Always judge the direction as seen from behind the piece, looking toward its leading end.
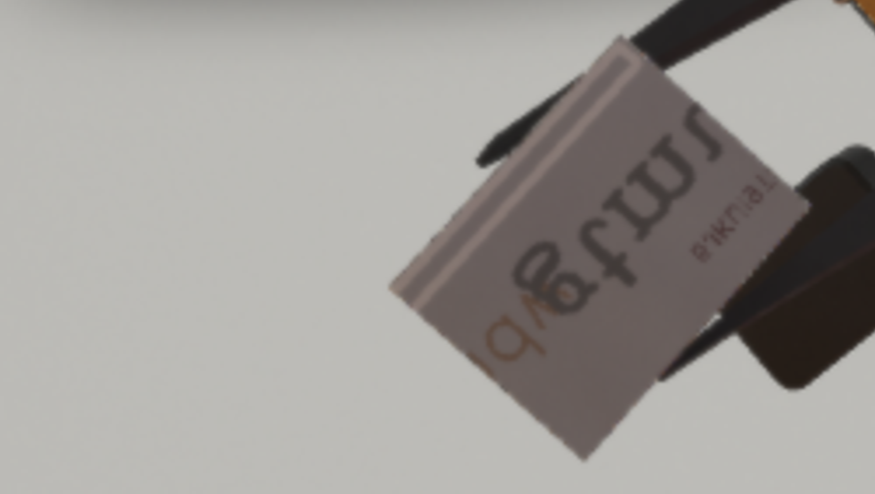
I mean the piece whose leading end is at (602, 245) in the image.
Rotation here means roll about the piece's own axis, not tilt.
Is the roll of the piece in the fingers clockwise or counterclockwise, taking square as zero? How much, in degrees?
8° clockwise

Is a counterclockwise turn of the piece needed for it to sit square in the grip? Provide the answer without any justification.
yes
